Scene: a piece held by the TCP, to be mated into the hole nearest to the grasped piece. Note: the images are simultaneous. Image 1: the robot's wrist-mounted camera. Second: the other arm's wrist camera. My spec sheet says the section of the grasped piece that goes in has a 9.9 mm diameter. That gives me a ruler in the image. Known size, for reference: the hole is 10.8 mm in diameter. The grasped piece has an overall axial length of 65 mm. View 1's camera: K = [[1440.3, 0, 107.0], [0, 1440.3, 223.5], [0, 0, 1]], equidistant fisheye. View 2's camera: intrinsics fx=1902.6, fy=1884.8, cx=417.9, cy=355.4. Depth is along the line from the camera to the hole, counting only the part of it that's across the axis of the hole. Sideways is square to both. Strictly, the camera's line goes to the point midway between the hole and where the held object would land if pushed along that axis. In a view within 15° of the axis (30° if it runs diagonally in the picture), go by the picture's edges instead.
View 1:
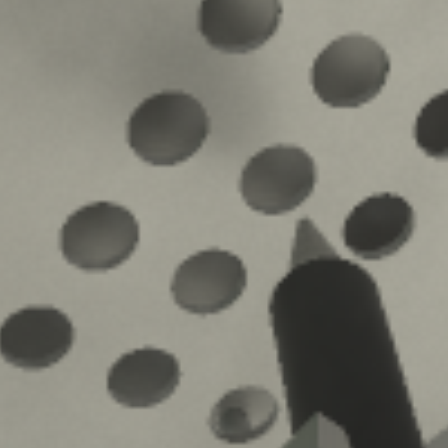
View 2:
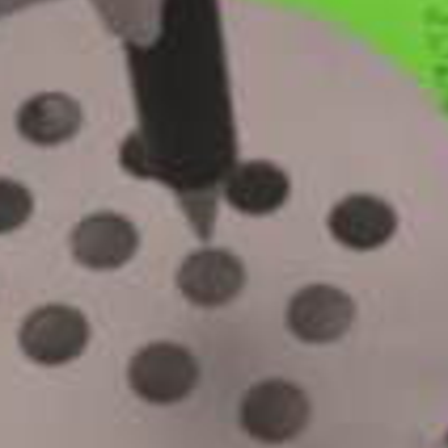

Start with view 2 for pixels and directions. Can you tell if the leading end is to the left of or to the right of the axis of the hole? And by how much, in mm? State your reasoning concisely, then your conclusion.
Leading end at (205, 238), hole at (211, 276)
Gap along the axis ≈ 11.6 mm
Pushed straight in, it lands at (210, 278)
Its miss has a component of 1.1 px left
Scale that way ≈ 6.56 px/mm
Offset = 1.1 / 6.56 = 0.2 mm
Final answer: 0.2 mm left
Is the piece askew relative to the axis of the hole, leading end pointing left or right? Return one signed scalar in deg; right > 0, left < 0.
1
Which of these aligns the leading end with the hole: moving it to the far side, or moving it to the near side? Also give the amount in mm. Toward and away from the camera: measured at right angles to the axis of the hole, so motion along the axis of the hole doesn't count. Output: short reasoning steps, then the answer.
View 2: leading end at (205, 238), hole at (211, 276)
View 1: leading end at (304, 224), hole at (278, 180)
Let g be the gap along the axis, d the offset away from view 2's camera, and s the offset to the right in view 2
s ≈ -0.2 mm
In view 2 it looks 5.7 mm out along the axis: 0.52 g + 0.86 d = 5.7
In view 1 it looks 6.6 mm out along the axis: 0.55 g - 0.42 d - 0.72 s = 6.6
Solving: g = 11.5 mm, d = -0.3 mm
Final answer: 0.3 mm to the far side
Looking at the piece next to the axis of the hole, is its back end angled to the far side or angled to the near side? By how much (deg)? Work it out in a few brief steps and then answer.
Leading end at (205, 238)
30 mm back along its center line: (182, 95)
If it were straight, that would be at (190, 121)
The difference has a component of 28.6 px to the far side
At about 6.01 px/mm, that's 28.6 / 6.01 = 4.8 mm
Its back end leans asin(4.8 / 30) = 9° that way, so its leading end points to the near side
Final answer: 9° to the far side
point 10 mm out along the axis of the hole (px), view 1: (299, 217)
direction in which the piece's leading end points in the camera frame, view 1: [-0.02, -0.53, 0.85]
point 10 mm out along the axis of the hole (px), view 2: (207, 242)
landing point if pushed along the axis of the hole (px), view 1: (280, 180)
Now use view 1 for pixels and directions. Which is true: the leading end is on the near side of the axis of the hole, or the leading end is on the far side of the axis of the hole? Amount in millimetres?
0.3 mm to the far side
